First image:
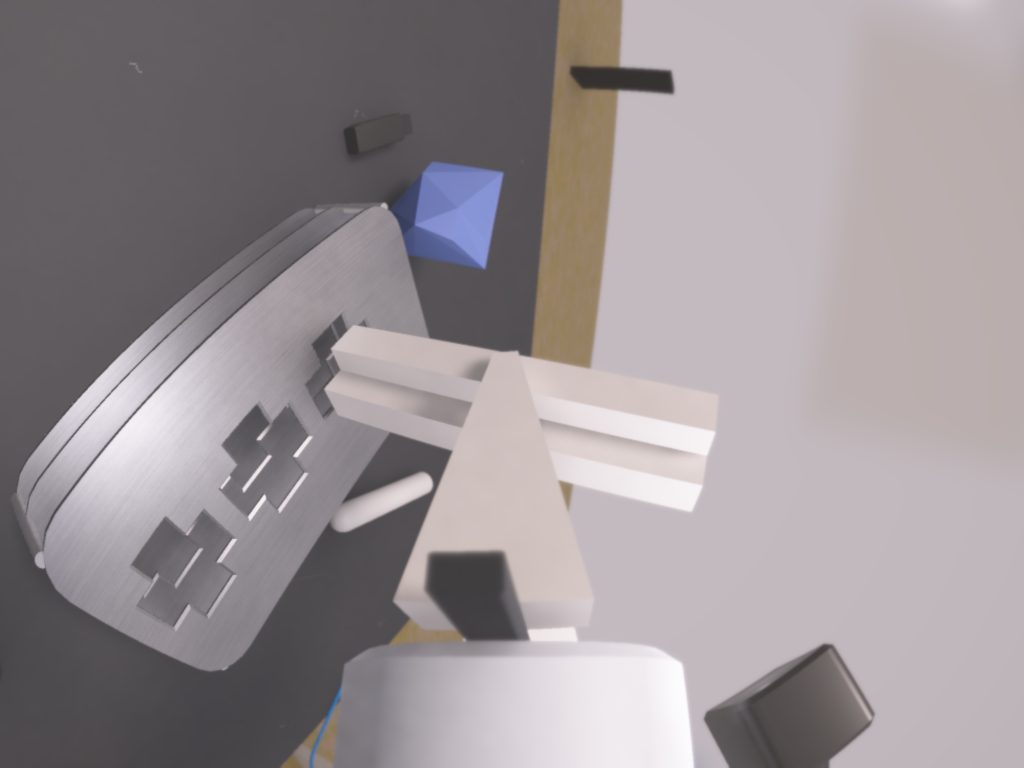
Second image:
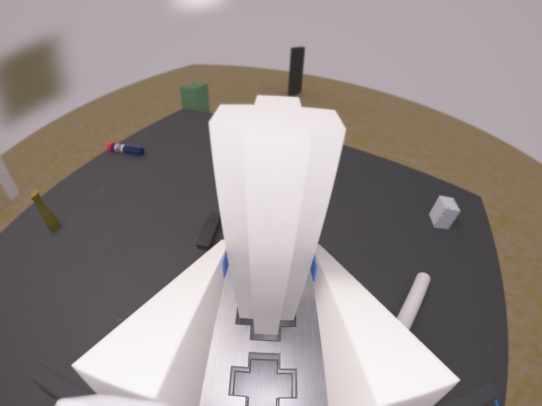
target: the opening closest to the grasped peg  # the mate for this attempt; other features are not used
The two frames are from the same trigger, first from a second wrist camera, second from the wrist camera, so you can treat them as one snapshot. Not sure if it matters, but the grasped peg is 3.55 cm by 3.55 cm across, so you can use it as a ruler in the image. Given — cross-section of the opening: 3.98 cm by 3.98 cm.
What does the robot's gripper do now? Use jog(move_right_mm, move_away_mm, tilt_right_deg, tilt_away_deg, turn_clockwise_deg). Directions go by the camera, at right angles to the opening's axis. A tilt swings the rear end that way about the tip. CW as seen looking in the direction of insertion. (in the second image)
jog(-0.2, 0.1, 0, 0, 0)
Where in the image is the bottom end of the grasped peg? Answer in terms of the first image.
[357, 371]
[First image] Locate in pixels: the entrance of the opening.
[345, 367]
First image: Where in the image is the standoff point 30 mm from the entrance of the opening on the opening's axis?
[404, 382]
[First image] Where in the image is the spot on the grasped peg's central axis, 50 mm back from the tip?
[467, 398]
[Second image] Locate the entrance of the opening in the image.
[266, 313]
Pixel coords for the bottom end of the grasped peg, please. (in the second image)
[266, 309]
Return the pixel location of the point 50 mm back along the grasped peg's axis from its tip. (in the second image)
[269, 272]
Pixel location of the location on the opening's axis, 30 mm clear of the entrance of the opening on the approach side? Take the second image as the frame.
[267, 294]
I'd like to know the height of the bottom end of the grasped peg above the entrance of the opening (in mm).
6.4 mm
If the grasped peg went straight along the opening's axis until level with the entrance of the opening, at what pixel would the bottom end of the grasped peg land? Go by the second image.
[266, 313]
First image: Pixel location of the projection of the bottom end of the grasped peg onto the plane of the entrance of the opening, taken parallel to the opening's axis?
[345, 368]
